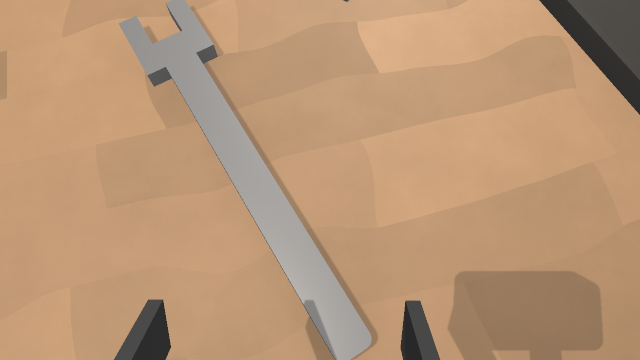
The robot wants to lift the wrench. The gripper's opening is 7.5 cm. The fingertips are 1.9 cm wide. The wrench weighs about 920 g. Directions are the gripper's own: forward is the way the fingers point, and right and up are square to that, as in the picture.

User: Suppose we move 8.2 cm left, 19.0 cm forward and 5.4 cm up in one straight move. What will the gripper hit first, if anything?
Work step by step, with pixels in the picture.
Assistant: Path of the gripper's tip: (285, 321) to (183, 64)
Height above the table: 12.9 cm to 3.3 cm
Nothing is in the way.
Answer: Nothing

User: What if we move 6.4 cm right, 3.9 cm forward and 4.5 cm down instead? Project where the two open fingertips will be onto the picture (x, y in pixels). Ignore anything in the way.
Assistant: (354, 341) and (521, 341)
